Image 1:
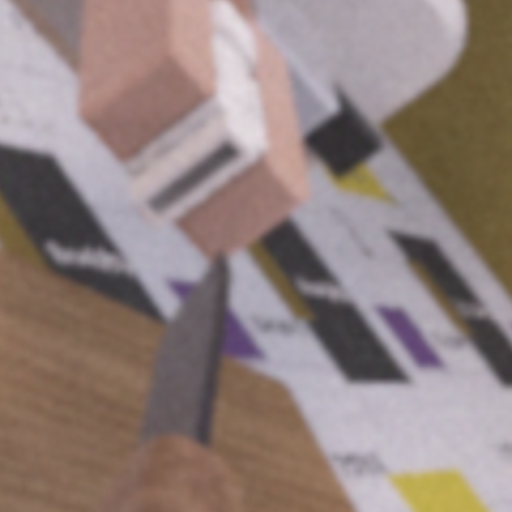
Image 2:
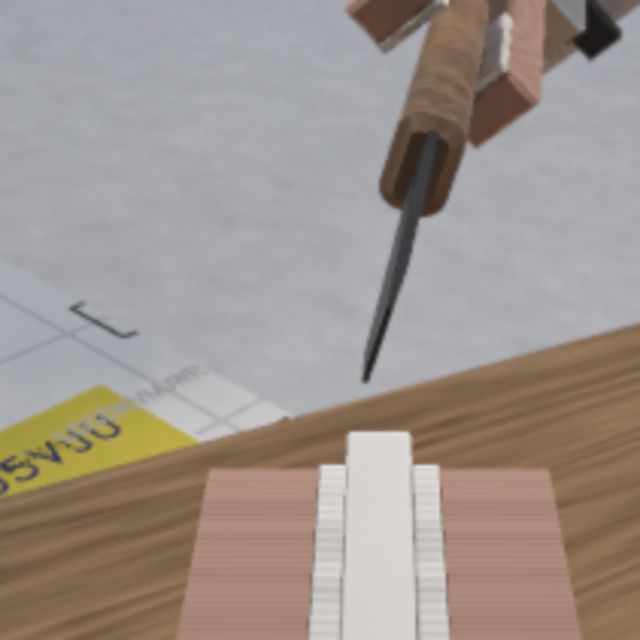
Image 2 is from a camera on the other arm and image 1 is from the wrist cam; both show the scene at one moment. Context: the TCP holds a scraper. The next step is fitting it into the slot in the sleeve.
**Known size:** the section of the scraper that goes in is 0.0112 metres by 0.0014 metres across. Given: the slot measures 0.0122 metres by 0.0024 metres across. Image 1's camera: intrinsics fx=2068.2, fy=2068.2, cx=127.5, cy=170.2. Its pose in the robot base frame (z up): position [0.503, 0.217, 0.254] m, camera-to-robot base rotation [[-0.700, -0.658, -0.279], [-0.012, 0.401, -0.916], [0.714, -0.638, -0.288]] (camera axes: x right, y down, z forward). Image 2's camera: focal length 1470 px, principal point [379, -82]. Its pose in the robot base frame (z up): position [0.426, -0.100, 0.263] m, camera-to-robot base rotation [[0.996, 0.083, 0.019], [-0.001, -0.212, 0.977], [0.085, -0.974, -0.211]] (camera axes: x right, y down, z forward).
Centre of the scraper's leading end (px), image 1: [199, 283]
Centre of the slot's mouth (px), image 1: [192, 178]
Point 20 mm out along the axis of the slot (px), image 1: [197, 255]
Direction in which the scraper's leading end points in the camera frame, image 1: [0.10, -0.32, 0.94]
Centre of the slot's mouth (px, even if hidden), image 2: [379, 512]
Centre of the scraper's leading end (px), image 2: [377, 345]
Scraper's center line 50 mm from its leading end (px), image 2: [422, 161]
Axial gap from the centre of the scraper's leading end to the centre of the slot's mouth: 26.5 mm
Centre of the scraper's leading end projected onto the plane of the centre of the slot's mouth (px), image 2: [377, 512]
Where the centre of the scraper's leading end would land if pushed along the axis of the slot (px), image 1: [193, 179]
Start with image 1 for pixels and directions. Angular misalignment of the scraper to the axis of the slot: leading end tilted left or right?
Right
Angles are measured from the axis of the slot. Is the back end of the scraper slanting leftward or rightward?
It slants leftward.
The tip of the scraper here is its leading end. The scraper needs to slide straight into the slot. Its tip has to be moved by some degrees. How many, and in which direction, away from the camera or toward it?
5 degrees, toward the camera.
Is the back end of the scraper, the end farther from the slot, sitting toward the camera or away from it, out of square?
Toward the camera
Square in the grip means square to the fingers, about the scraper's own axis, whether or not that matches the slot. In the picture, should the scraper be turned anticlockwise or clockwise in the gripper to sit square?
anticlockwise
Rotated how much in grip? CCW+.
-31°
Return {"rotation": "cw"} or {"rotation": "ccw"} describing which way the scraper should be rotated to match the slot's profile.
{"rotation": "cw"}
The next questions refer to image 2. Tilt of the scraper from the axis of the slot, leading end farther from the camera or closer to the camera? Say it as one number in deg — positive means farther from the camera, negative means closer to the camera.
-1
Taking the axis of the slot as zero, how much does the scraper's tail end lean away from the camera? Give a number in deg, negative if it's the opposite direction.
1
